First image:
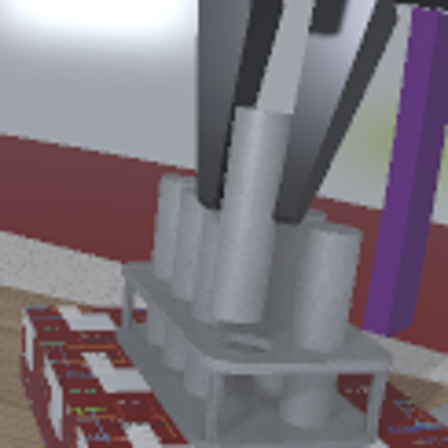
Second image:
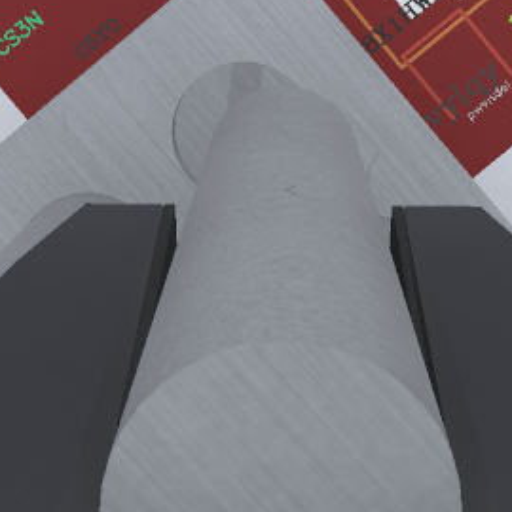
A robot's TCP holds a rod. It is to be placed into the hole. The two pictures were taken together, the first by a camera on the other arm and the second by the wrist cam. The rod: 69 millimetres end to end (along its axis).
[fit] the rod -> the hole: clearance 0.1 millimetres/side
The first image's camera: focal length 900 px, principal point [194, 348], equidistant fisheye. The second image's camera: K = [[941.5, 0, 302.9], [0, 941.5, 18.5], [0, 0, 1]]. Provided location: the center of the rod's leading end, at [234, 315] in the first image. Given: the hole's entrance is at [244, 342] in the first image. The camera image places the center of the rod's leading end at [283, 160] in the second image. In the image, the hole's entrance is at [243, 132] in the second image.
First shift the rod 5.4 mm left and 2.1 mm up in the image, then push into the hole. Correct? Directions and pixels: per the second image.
No. Swing the rod's rear end 3° up in the image, pivoting on its leading end. Then make that move, and push it straight in.
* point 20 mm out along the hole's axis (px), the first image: [252, 285]
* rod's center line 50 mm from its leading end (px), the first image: [256, 168]
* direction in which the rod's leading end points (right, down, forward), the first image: [-0.13, 0.95, 0.28]
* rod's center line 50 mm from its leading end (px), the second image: [282, 343]
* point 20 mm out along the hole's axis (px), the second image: [235, 164]
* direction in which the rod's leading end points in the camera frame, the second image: [-0.02, -0.12, 0.99]
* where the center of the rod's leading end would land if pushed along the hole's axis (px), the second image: [283, 148]
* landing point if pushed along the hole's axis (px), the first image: [231, 337]

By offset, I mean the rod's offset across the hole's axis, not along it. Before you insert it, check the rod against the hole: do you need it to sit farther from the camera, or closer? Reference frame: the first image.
Closer

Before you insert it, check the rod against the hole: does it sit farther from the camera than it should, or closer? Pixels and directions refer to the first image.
Farther
